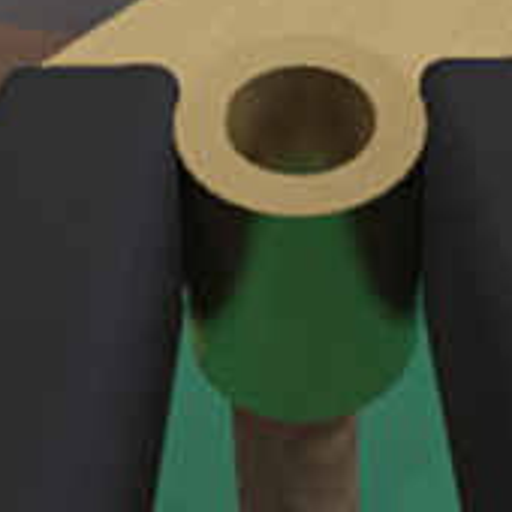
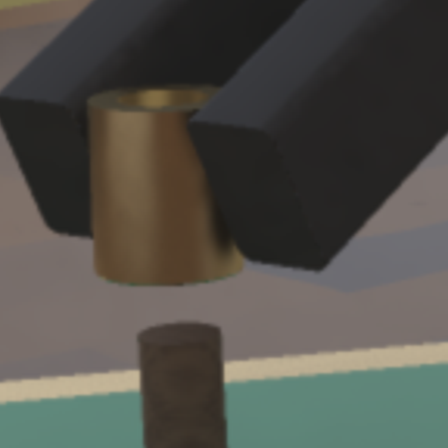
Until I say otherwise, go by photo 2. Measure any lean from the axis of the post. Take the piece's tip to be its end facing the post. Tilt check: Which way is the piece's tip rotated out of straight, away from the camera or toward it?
The tip is rotated 2.4° toward the camera.
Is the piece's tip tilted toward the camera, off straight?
Yes.
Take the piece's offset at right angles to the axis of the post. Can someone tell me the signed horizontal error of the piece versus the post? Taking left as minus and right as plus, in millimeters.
-1 mm
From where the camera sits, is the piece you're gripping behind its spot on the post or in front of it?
Behind
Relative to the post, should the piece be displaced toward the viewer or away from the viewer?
Toward the viewer
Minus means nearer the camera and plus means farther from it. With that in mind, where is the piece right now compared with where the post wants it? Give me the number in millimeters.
+1 mm
